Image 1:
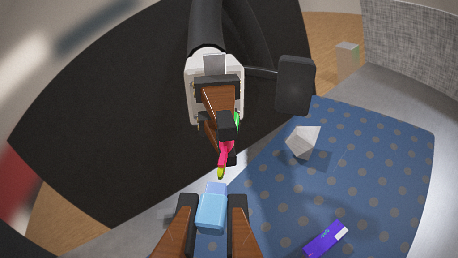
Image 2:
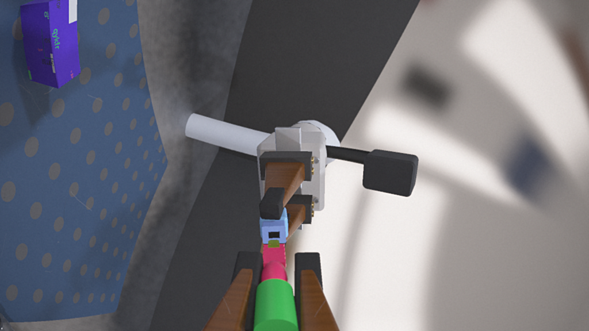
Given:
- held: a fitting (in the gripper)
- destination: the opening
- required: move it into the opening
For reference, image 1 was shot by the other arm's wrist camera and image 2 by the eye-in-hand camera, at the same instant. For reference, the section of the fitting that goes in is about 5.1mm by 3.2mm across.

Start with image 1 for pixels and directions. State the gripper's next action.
It's lined up and straight, so slide it straight in.

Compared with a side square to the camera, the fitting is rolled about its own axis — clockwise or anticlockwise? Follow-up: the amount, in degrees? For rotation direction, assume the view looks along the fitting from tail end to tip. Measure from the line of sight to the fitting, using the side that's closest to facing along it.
Hard to tell from this view: somewhere between 17 degrees clockwise and 32 degrees anticlockwise. A closer look or another angle would help.
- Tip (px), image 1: (219, 178)
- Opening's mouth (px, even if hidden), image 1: (217, 188)
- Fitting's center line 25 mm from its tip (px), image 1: (225, 145)
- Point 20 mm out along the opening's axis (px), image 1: (223, 159)
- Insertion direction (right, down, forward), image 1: [-0.13, 0.65, -0.75]
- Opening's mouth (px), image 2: (274, 234)
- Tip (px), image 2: (273, 241)
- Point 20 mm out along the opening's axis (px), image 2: (274, 256)
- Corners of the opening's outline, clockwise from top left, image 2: (268, 231), (279, 231), (280, 238), (268, 238)
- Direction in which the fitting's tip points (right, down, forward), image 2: [-0.09, -0.19, 0.98]
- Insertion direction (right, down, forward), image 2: [-0.09, -0.19, 0.98]
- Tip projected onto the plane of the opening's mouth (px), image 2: (273, 234)
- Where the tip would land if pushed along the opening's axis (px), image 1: (217, 188)
